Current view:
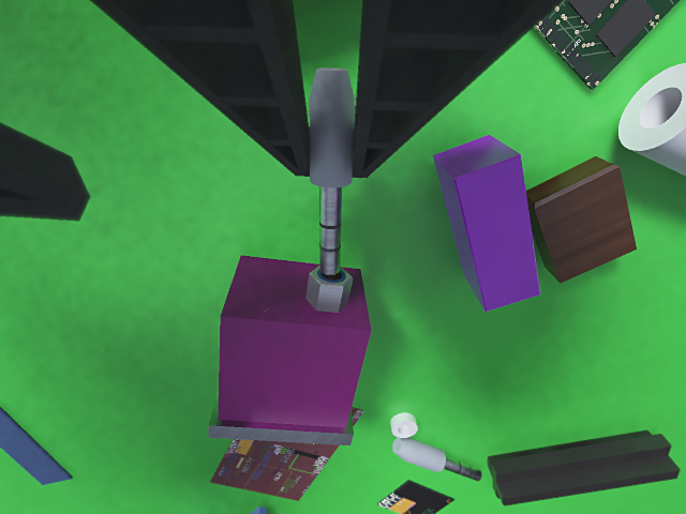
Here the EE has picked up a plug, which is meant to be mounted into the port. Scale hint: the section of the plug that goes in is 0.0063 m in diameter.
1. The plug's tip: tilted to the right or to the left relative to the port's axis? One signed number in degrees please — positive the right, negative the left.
8

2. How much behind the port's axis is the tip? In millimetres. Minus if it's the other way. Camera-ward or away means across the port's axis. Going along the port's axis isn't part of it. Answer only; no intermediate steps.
-2

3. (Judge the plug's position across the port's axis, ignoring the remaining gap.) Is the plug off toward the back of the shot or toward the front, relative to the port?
Toward the front

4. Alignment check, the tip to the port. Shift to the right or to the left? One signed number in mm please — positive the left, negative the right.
-1

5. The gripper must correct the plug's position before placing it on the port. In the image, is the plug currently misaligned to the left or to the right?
To the left

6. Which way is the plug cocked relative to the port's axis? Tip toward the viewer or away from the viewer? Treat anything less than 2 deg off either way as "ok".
ok

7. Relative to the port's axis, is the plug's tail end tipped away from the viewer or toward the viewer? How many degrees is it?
Toward, 1 deg
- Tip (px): (329, 272)
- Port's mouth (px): (331, 274)
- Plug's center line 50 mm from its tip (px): (331, 104)
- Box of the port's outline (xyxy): [321, 268, 342, 280]
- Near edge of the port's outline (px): (330, 280)
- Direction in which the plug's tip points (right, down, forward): [-0.03, 0.87, 0.49]
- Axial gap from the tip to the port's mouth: 2 mm
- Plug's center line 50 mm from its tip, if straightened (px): (359, 107)
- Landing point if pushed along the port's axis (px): (328, 277)
